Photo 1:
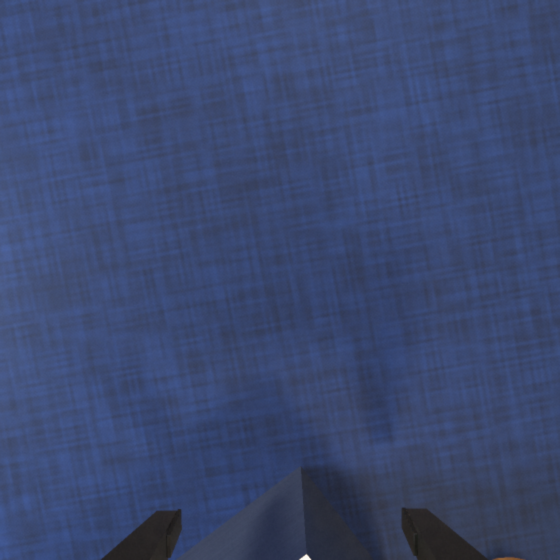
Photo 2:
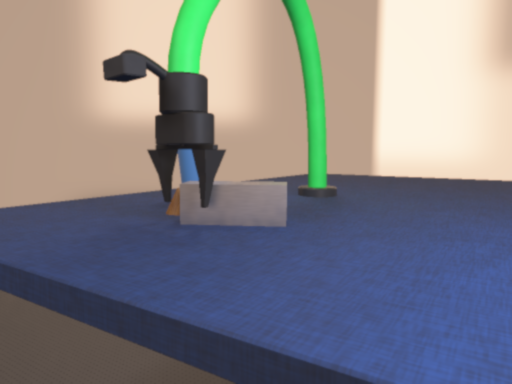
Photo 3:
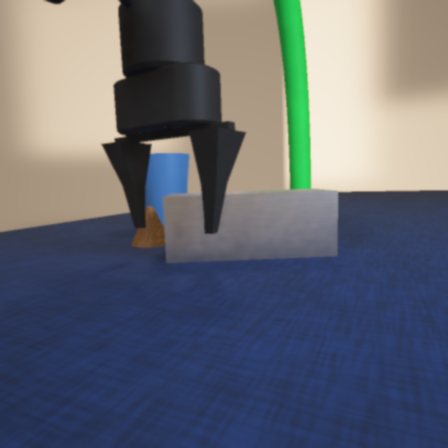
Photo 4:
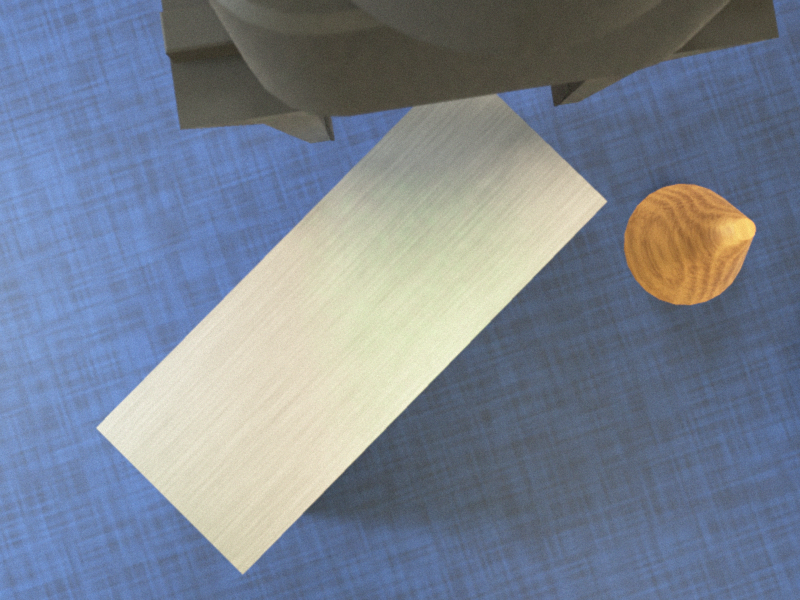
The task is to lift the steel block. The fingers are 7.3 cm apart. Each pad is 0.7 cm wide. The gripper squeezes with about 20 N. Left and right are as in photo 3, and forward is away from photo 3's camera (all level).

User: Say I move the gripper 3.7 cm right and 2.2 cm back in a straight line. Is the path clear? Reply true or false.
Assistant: false
